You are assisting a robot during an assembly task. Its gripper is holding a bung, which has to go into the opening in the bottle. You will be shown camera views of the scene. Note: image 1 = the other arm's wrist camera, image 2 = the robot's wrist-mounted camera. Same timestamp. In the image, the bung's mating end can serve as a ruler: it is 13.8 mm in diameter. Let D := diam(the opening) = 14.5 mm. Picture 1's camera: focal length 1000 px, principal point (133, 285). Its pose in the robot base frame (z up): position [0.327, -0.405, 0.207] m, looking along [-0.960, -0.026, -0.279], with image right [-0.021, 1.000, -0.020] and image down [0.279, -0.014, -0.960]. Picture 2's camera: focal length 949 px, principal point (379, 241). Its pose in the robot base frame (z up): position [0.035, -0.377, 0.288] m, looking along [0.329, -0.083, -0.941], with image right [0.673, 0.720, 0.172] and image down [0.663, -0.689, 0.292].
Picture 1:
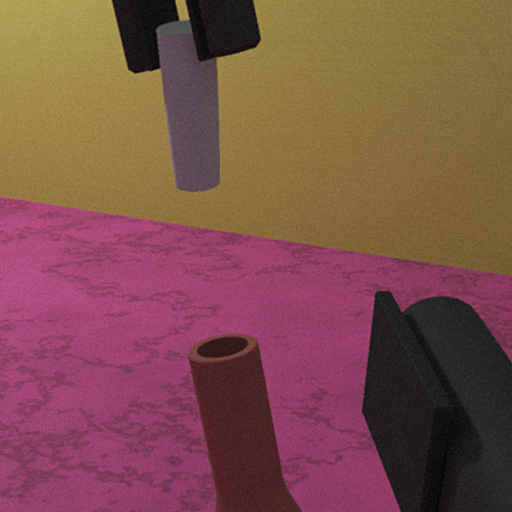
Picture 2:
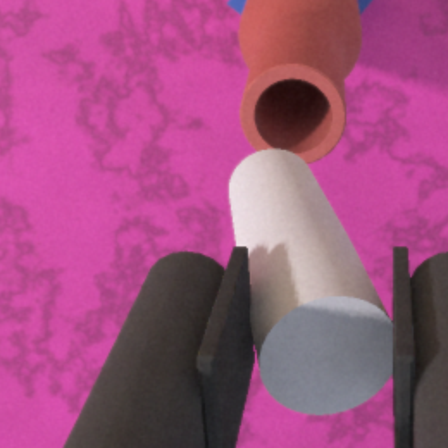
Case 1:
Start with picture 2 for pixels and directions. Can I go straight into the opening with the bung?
Not yet. Tilt the bung's rear end 11° left, pivoting on its tip. Move the bung 2.1 mm right and 4.2 mm away from the camera. Then push it straight in.
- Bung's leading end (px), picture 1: (197, 183)
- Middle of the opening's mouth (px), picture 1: (222, 347)
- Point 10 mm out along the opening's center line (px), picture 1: (215, 313)
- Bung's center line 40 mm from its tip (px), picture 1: (186, 32)
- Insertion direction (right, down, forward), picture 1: [0.21, 0.93, 0.29]
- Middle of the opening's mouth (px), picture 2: (293, 116)
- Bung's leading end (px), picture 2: (271, 188)
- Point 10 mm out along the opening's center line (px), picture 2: (291, 134)
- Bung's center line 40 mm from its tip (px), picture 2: (327, 349)
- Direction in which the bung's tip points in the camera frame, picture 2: [-0.24, -0.46, 0.85]
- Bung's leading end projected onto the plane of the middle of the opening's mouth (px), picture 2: (284, 93)
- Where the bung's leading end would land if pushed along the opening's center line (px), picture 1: (228, 340)
